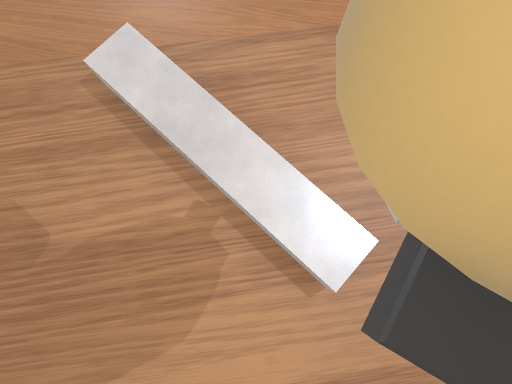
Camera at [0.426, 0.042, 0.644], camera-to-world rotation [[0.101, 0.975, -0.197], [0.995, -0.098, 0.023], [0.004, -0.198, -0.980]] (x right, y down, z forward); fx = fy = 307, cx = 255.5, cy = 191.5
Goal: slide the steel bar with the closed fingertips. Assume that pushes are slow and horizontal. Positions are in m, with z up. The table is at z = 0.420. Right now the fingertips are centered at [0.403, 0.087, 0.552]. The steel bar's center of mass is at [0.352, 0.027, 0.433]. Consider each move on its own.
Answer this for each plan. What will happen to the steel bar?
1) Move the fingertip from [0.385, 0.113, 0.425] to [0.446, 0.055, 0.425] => It slides, and turns clockwise by about 30° (seen from above).
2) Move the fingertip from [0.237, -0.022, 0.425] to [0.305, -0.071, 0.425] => It slides, and turns counterclockwise by about 30° (seen from above).
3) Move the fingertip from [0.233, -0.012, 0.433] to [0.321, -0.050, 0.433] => It slides, and turns counterclockwise by about 30° (seen from above).
